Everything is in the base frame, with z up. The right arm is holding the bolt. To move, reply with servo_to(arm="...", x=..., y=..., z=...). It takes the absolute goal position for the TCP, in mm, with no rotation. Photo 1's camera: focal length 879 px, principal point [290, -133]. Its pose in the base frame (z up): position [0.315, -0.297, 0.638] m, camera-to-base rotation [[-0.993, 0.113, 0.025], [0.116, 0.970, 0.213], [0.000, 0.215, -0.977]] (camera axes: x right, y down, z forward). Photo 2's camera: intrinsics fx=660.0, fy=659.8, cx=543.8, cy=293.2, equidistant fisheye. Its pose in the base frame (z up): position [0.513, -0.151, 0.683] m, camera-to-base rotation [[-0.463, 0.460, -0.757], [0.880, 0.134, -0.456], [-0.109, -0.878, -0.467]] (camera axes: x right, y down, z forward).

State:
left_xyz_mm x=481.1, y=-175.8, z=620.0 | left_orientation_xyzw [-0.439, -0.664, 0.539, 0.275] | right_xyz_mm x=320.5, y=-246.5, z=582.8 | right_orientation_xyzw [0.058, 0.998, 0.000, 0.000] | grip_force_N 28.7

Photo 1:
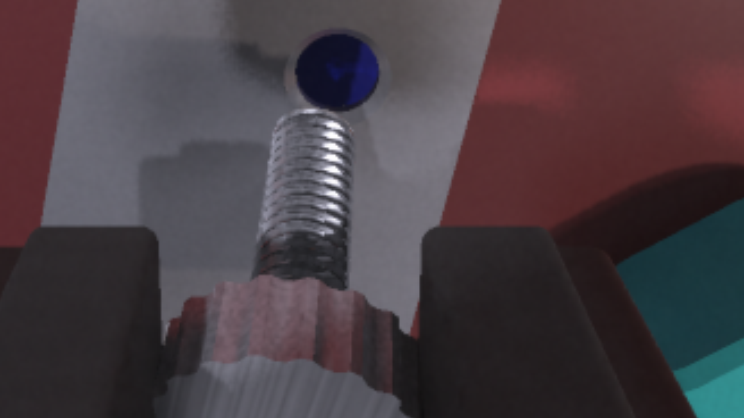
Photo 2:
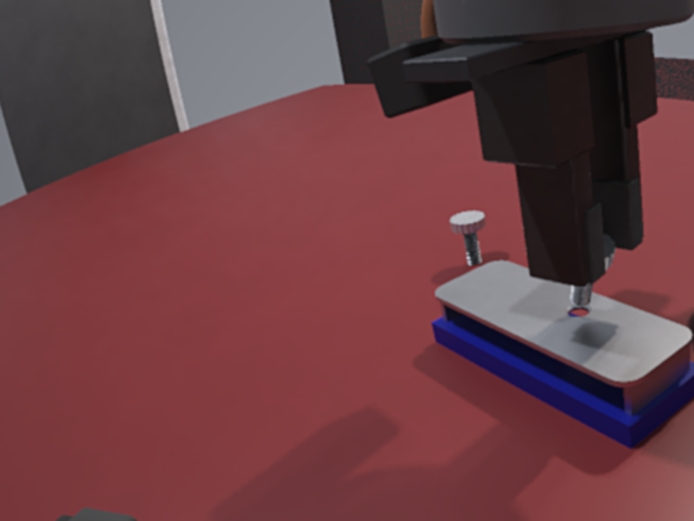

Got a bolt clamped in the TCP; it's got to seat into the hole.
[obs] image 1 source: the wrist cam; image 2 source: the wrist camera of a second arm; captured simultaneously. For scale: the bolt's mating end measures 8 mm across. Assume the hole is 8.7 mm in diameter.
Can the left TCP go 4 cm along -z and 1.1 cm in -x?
servo_to(arm="left", x=470.1, y=-175.8, z=580.0)
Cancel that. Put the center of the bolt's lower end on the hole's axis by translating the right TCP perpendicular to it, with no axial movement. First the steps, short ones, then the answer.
Now at x=320.5, y=-246.5, z=582.8
Move by x=-2.9, y=-2.6, z=0.0
x: 320.5 - 2.9 = 317.6
y: -246.5 - 2.6 = -249.1
z: 582.8 + 0.0 = 582.8
So: servo_to(arm="right", x=317.6, y=-249.1, z=582.8)
